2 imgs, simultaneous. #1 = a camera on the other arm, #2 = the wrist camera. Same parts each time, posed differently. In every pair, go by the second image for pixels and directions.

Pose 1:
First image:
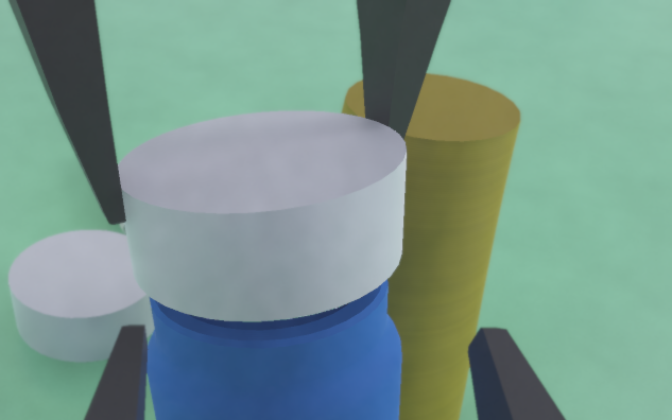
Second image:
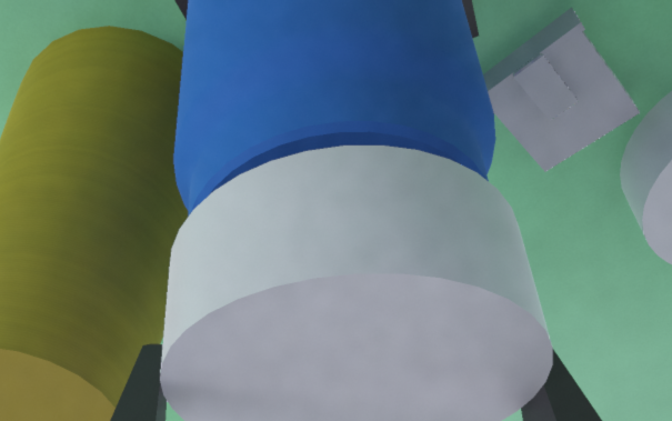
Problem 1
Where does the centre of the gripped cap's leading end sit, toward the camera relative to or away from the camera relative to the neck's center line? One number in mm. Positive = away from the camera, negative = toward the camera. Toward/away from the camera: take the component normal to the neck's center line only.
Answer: 0.0
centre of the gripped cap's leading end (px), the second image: [338, 274]

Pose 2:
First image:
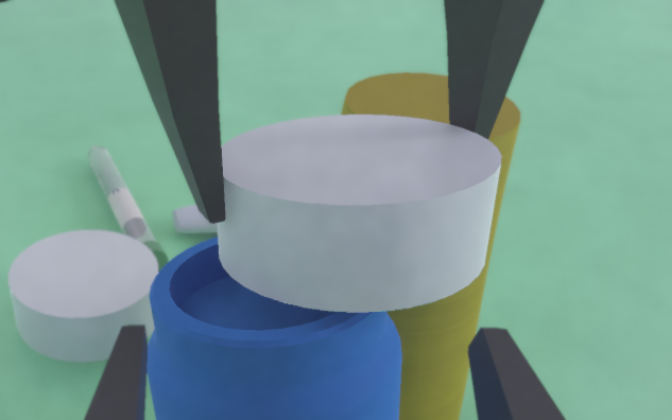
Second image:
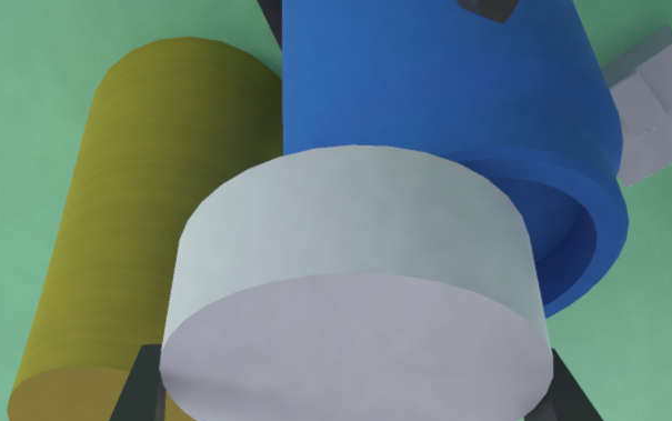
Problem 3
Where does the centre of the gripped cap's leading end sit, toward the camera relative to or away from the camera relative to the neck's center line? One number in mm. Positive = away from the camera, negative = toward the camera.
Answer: -5.6
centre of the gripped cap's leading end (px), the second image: [345, 274]

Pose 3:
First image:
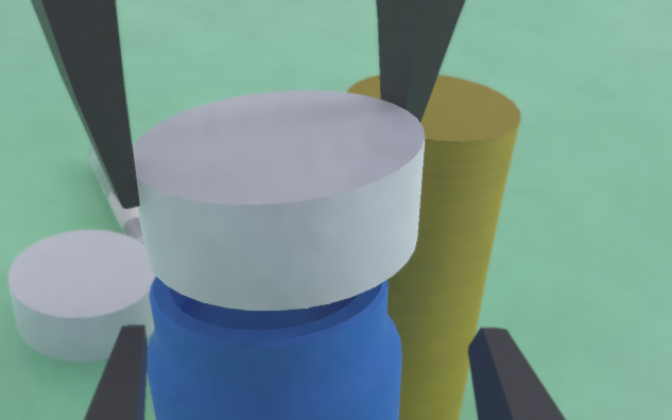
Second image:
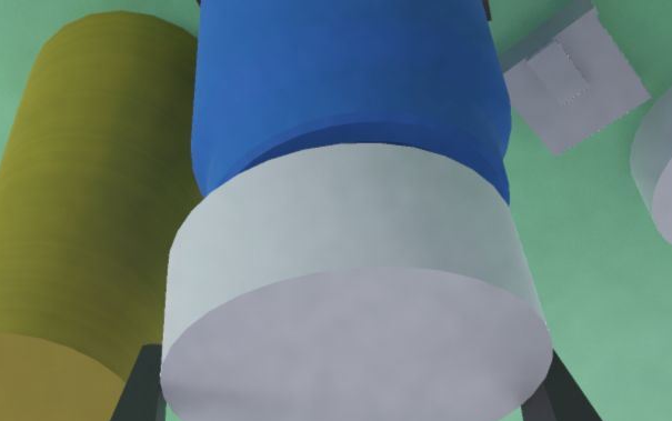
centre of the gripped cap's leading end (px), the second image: [336, 275]

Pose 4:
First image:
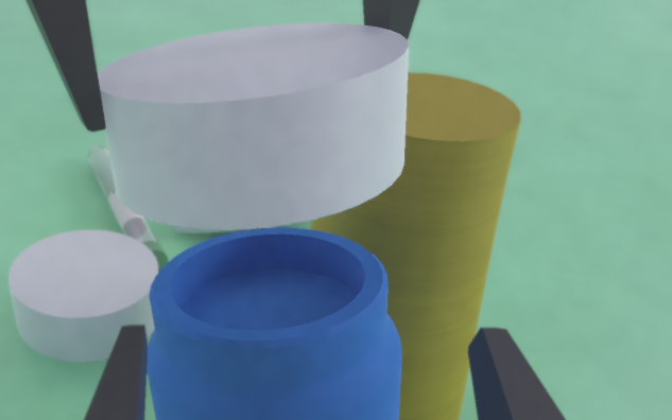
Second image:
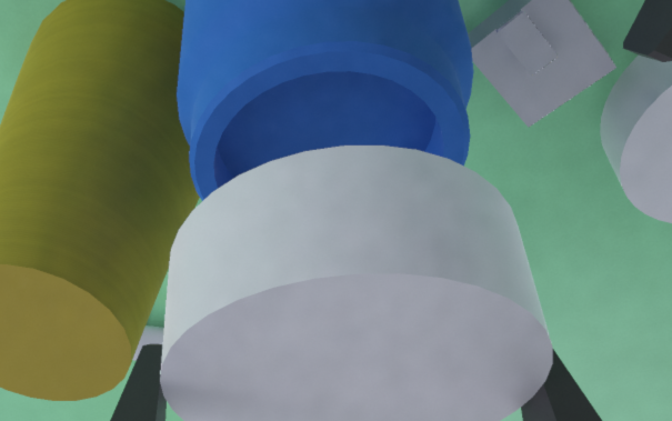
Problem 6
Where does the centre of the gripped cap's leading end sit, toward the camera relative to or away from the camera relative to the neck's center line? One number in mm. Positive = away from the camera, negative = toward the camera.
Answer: 0.0
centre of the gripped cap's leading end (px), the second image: [337, 274]

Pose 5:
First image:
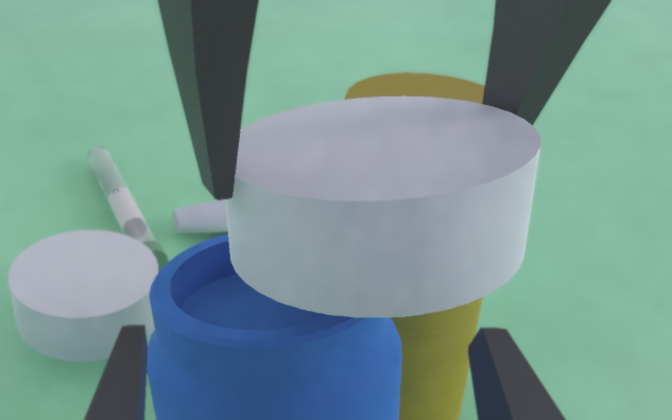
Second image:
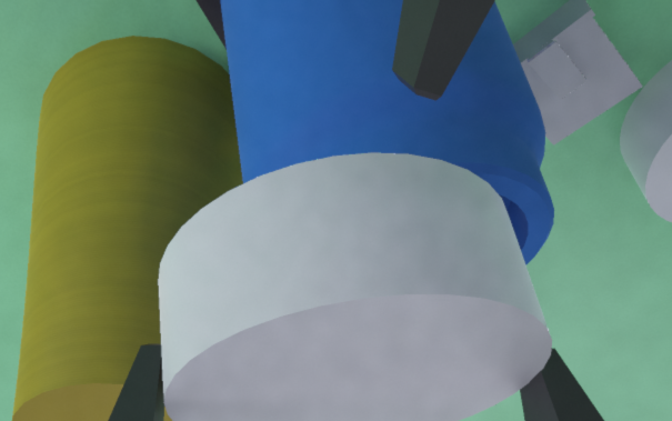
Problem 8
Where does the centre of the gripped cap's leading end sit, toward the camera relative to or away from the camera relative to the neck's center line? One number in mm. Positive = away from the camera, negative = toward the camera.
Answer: -15.3
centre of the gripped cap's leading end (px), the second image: [329, 272]

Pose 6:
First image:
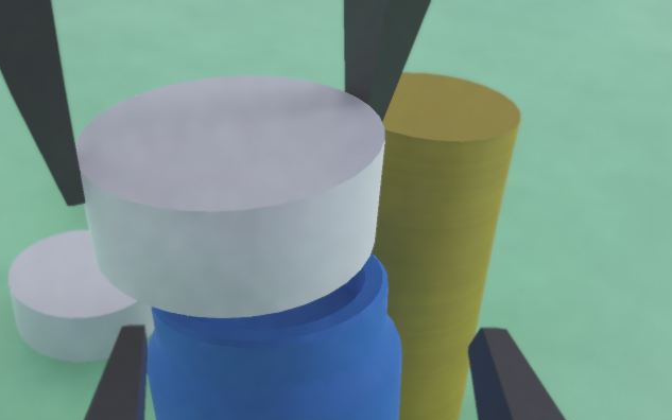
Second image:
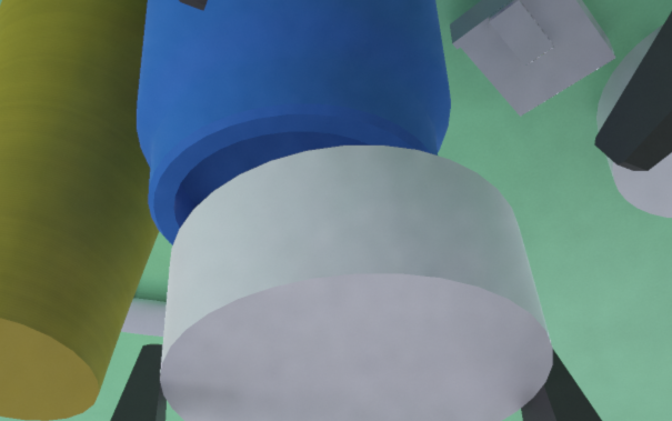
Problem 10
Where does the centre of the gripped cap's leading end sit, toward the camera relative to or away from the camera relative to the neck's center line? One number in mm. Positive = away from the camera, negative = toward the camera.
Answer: -1.0
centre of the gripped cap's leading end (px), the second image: [338, 274]
